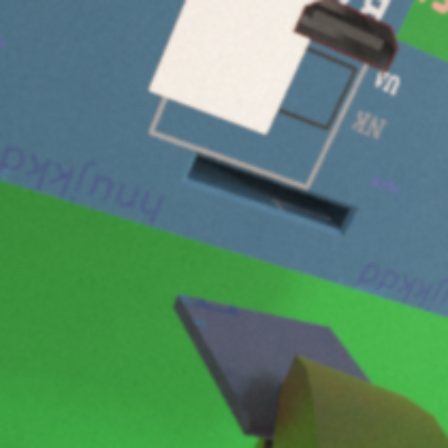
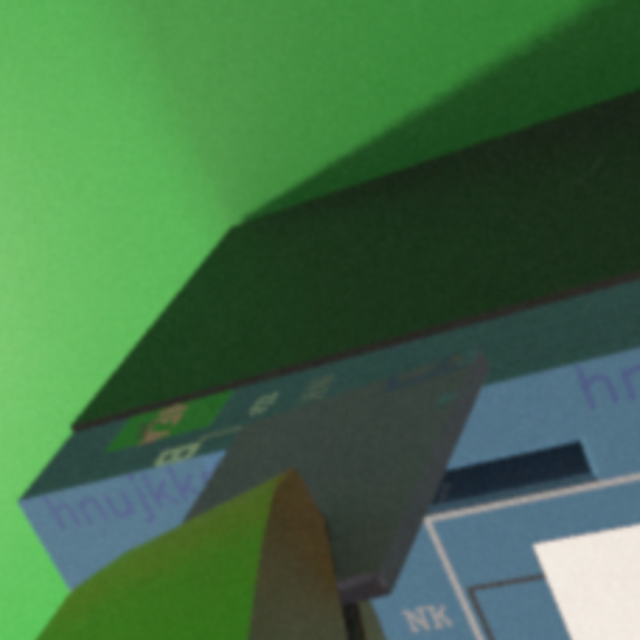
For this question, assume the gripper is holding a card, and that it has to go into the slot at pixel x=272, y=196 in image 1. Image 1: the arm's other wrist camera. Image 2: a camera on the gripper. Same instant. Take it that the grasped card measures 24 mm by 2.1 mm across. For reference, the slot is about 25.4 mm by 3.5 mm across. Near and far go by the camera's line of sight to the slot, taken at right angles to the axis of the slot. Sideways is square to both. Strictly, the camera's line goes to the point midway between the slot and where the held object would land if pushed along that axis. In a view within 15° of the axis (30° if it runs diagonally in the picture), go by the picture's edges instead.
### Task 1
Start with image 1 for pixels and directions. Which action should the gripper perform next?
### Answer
Roll the card 3° clockwise, as seen from its back end. Move the card 12.2 mm right and 9.0 mm toward the camera. Then push it straight in.
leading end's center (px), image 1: (253, 316)
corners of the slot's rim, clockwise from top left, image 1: (197, 156), (352, 210), (341, 232), (187, 180)
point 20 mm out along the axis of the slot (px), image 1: (324, 259)
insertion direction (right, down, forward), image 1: [-0.37, -0.54, 0.76]
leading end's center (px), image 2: (361, 397)
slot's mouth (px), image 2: (457, 487)
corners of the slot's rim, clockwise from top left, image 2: (333, 497), (579, 444), (591, 476), (346, 526)
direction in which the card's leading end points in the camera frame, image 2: [0.33, -0.63, 0.70]
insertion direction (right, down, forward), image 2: [0.35, -0.63, 0.70]
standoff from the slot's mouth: 7.9 mm
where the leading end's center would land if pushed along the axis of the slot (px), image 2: (386, 353)
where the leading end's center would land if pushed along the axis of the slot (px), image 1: (236, 290)
